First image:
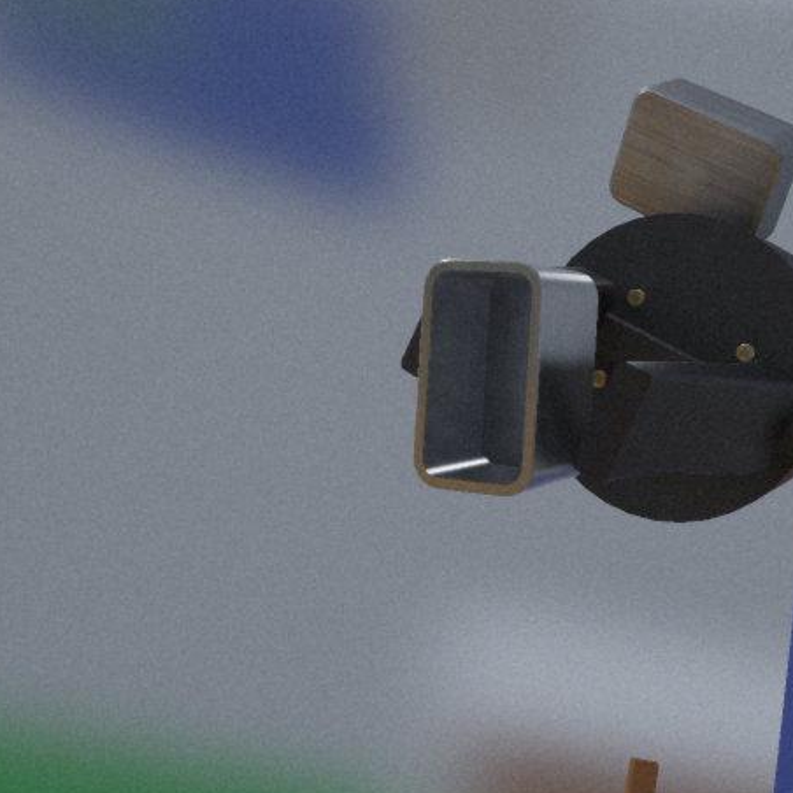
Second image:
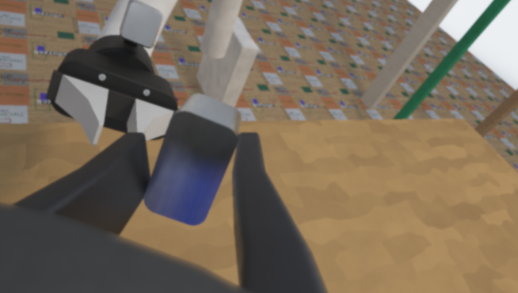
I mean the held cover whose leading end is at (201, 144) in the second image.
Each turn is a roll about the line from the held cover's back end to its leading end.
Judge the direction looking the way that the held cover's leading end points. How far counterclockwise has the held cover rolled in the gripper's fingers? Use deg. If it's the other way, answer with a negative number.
-22.9
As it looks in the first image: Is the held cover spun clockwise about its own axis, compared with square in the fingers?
no
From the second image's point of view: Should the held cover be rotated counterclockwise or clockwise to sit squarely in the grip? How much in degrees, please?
22.9 deg counterclockwise
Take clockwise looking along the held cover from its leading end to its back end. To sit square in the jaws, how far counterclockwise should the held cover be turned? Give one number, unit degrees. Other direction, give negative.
-22.9
